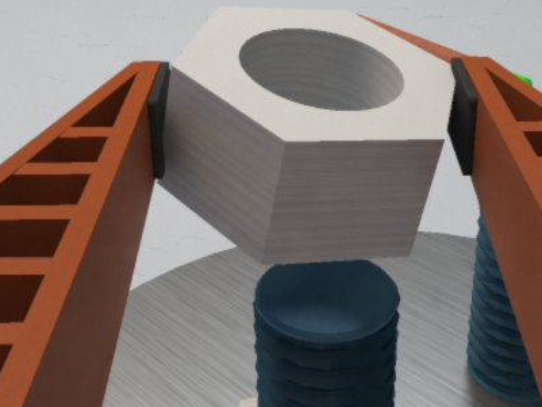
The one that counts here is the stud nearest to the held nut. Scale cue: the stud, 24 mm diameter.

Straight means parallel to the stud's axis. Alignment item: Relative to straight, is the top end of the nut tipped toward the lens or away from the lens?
The top end is tipped 5° toward the lens.

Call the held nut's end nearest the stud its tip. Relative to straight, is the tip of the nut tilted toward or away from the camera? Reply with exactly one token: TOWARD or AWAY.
AWAY

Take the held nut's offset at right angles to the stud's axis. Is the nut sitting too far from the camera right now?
Yes

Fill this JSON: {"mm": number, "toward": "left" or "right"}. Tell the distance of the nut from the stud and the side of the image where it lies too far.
{"mm": 4.4, "toward": "left"}

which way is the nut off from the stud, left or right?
left

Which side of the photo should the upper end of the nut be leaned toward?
The left.
